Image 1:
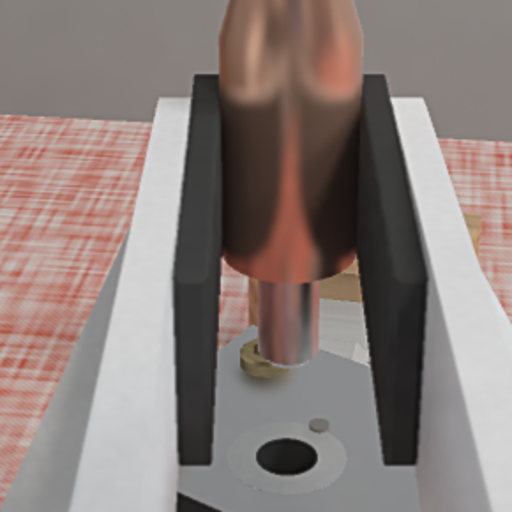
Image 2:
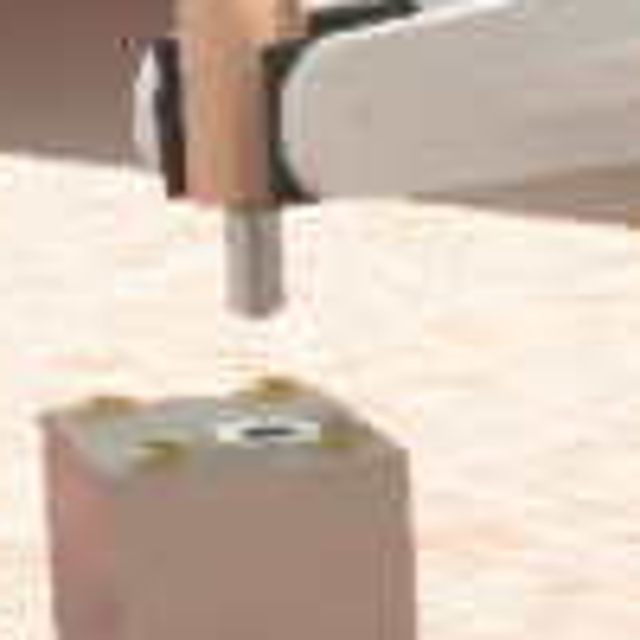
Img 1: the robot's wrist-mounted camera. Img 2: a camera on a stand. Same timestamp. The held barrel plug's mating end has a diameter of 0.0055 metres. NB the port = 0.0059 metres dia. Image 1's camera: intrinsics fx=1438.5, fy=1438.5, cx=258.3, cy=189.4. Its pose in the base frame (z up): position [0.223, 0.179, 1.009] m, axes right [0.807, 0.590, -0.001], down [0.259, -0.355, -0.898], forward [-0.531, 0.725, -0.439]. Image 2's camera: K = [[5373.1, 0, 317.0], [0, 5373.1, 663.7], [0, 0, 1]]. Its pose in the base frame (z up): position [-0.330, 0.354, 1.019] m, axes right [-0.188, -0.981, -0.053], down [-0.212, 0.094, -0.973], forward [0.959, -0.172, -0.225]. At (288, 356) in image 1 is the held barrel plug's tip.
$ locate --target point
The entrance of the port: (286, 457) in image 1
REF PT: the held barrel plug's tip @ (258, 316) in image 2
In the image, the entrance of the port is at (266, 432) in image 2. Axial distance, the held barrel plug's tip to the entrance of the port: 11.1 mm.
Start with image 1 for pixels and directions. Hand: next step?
It's lined up and straight, so guide it straight in.
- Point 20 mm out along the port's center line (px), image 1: (288, 271)
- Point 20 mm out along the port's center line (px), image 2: (254, 221)
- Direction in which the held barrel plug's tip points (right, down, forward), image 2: [0.05, 0.97, 0.23]
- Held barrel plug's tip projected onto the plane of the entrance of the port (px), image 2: (265, 432)
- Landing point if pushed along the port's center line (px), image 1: (287, 455)
